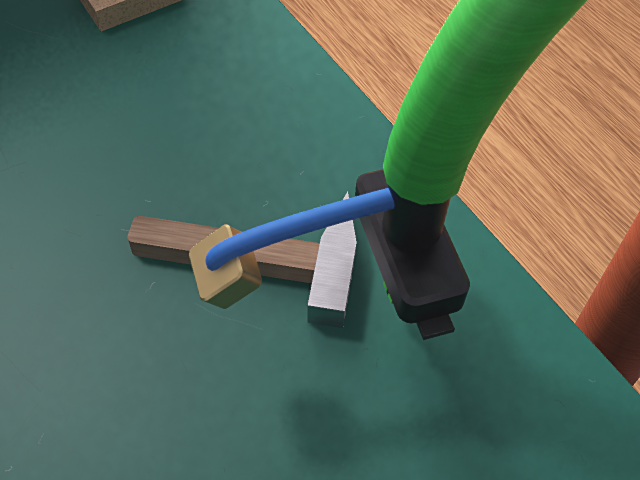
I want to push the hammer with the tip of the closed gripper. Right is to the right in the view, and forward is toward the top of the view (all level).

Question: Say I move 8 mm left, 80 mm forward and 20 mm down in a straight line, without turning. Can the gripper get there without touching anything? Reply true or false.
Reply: true
